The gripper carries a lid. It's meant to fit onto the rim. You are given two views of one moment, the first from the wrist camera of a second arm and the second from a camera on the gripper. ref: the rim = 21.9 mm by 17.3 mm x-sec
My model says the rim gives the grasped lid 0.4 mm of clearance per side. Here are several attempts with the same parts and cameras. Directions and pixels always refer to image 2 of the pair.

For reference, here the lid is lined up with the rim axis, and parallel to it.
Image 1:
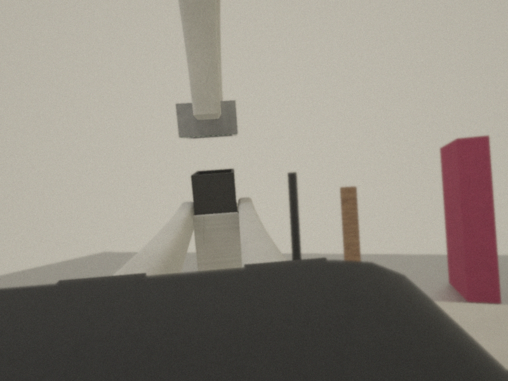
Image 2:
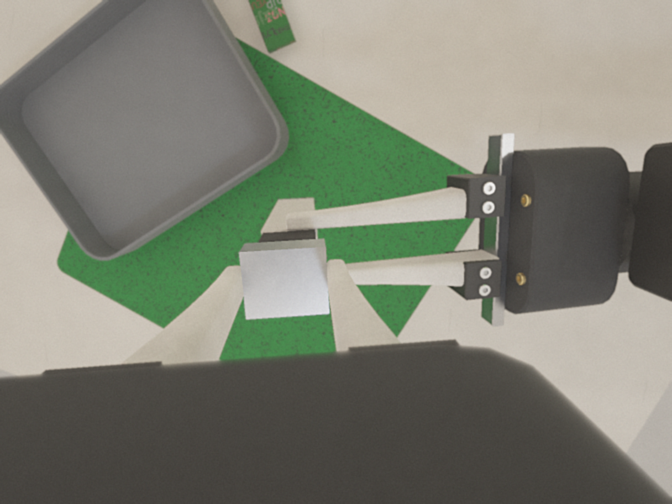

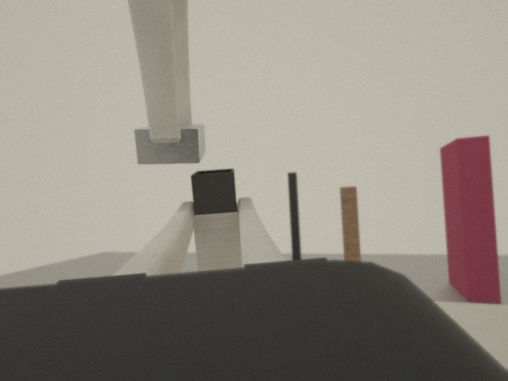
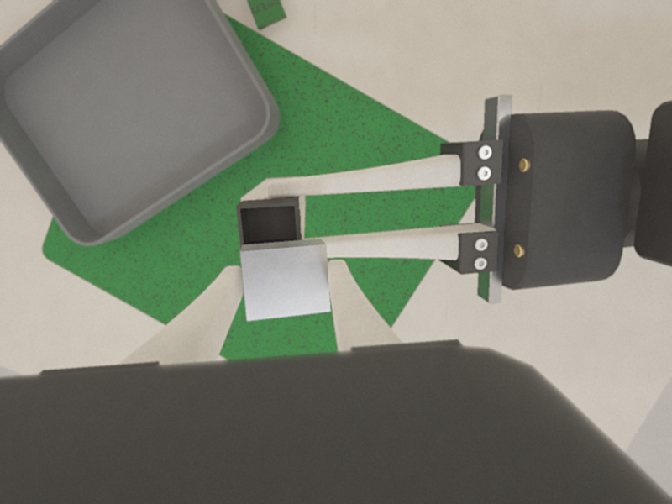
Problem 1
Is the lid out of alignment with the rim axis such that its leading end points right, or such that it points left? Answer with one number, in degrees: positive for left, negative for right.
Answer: 7
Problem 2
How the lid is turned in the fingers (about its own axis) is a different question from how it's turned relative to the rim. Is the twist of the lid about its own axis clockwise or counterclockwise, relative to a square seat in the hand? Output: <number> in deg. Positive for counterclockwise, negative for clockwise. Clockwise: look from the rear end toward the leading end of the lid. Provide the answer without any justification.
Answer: 0
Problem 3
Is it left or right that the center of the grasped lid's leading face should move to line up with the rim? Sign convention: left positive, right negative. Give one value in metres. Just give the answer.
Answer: 0.005
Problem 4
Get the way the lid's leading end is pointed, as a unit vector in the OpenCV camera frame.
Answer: [-0.18, -0.18, 0.97]

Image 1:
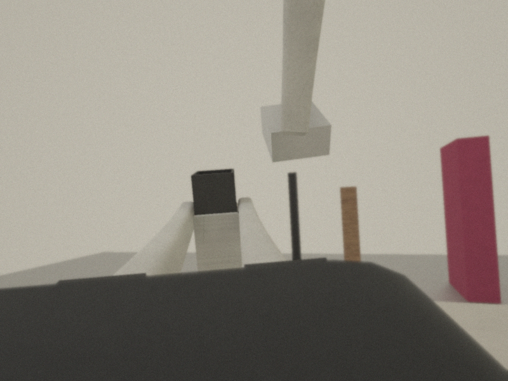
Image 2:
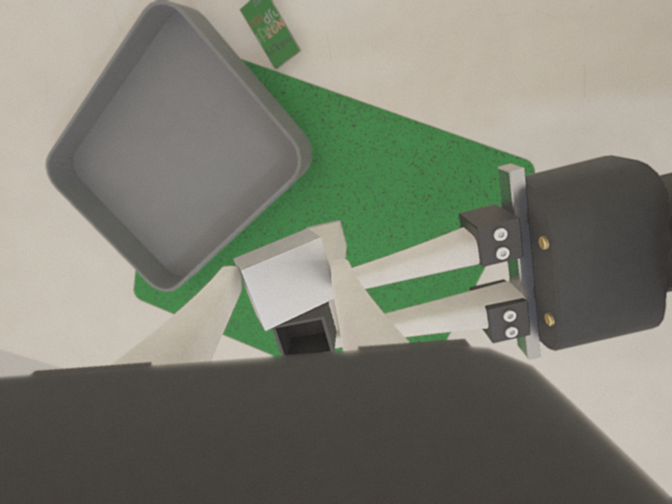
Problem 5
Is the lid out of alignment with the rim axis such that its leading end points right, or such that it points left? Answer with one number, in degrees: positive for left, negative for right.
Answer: 24
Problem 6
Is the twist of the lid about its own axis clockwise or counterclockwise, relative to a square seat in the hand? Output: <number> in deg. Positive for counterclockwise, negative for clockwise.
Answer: 14
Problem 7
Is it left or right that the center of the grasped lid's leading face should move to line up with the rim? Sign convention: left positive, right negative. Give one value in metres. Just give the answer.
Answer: -0.015
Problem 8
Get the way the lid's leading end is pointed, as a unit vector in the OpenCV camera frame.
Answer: [-0.40, -0.28, 0.87]

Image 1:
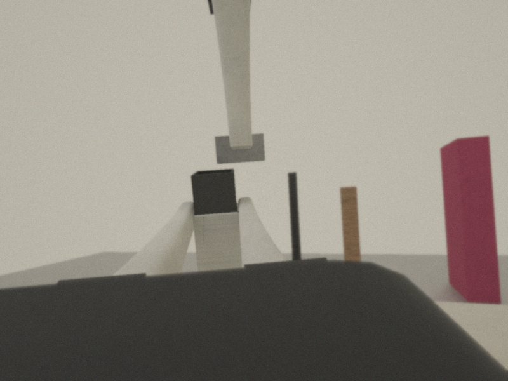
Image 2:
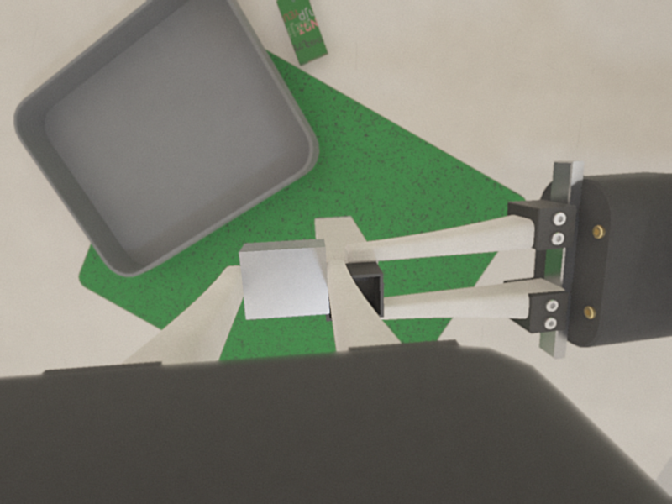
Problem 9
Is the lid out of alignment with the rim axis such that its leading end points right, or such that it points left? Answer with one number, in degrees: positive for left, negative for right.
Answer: 0
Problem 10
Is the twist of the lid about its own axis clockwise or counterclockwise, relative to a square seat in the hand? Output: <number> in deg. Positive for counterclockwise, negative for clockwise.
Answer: 0
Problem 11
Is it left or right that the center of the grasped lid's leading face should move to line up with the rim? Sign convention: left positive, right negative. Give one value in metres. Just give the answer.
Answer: -0.023
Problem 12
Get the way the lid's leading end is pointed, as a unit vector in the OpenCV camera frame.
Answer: [-0.07, -0.24, 0.97]

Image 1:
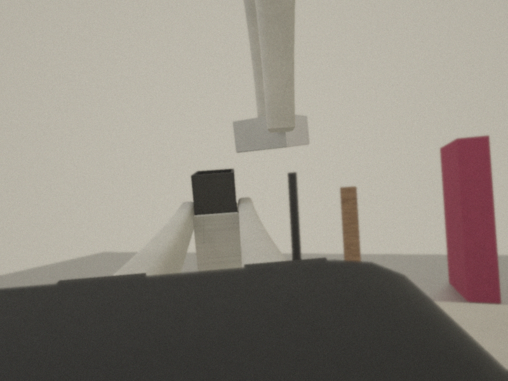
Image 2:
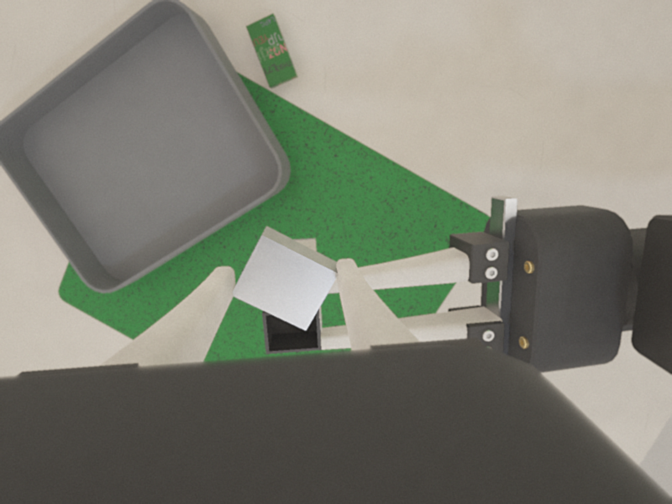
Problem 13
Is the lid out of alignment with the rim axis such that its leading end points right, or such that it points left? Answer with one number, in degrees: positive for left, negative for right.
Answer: -1
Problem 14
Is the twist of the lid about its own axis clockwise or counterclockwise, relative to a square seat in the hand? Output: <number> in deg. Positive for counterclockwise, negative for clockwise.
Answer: -32
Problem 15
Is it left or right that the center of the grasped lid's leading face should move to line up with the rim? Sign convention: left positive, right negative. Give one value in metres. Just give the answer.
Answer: -0.004
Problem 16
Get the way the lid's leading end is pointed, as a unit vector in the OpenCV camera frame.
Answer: [-0.05, -0.29, 0.96]
